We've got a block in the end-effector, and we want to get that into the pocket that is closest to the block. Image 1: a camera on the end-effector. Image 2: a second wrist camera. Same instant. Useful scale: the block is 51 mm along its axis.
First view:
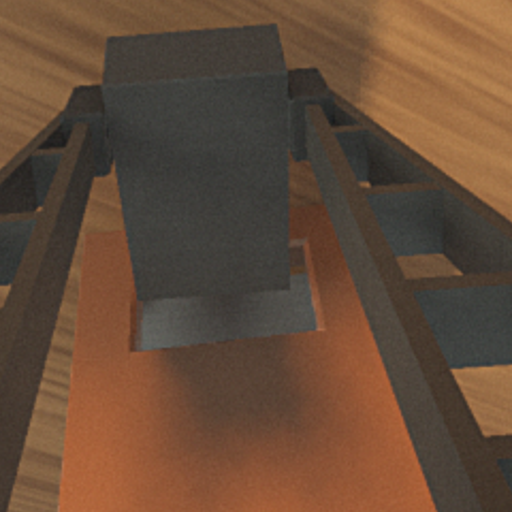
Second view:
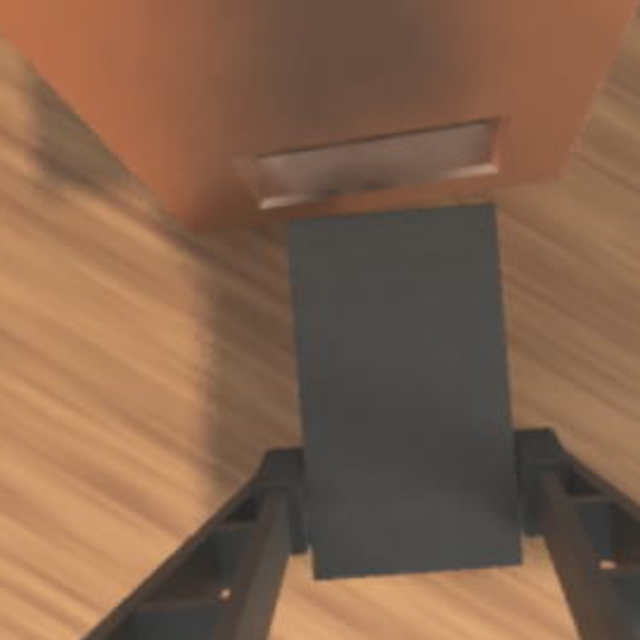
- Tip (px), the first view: (211, 267)
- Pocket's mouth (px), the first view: (222, 292)
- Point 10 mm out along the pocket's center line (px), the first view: (216, 260)
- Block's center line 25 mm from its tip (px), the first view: (203, 173)
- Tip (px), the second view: (391, 223)
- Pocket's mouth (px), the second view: (374, 165)
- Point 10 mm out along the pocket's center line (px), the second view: (384, 231)
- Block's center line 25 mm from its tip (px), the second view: (404, 391)
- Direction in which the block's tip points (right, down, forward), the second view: [-0.08, -1.00, -0.01]
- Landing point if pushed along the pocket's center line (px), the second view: (382, 162)
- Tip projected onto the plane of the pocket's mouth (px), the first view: (217, 297)
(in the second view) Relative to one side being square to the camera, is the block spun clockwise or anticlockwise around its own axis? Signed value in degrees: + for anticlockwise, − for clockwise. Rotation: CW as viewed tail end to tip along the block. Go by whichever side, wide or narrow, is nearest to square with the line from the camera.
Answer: +1
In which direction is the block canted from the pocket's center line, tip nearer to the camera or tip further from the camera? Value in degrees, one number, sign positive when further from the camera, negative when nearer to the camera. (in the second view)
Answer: -1
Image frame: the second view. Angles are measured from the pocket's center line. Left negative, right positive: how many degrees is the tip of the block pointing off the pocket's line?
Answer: 4°
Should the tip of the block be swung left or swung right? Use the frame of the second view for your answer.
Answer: It should be swung left.
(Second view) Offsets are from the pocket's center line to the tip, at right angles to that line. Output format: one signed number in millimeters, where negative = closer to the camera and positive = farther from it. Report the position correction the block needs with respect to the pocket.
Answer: 1.0
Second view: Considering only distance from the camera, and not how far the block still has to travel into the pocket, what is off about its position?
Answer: It is too close to the camera
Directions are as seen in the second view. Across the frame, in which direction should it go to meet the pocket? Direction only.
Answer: left
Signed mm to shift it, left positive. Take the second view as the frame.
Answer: 1.2 mm
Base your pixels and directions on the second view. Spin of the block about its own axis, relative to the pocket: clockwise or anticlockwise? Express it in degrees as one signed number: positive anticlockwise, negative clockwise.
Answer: 0
